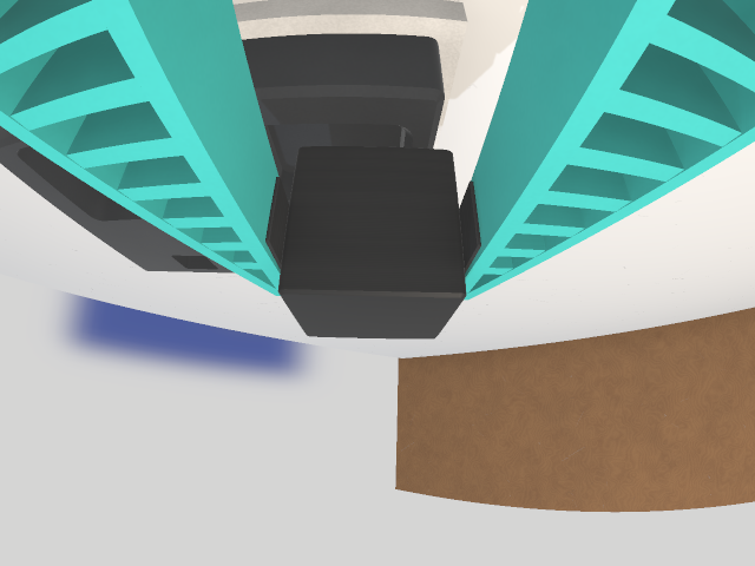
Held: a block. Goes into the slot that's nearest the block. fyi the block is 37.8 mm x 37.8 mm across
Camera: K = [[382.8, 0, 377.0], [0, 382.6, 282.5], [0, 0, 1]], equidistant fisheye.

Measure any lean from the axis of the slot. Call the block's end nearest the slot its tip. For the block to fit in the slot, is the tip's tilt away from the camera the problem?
Yes
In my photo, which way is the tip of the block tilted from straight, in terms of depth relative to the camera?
Away from the camera
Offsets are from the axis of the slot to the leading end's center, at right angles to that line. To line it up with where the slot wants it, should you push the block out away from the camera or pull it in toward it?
Push out
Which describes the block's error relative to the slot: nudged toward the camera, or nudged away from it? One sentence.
It's nudged toward the camera.
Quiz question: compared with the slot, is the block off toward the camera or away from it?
Toward it
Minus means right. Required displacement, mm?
13 mm
